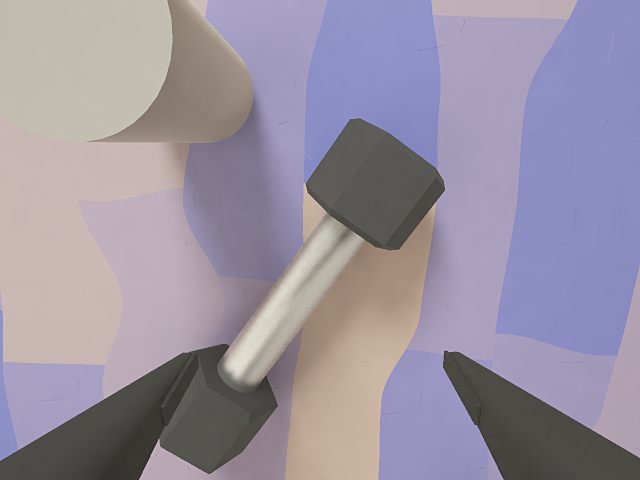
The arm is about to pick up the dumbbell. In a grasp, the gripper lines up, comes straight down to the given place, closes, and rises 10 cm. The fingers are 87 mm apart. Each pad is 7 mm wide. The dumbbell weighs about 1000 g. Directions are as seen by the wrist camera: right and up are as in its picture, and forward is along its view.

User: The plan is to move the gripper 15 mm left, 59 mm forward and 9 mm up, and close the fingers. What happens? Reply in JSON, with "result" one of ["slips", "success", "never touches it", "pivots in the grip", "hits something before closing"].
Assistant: {"result": "slips"}
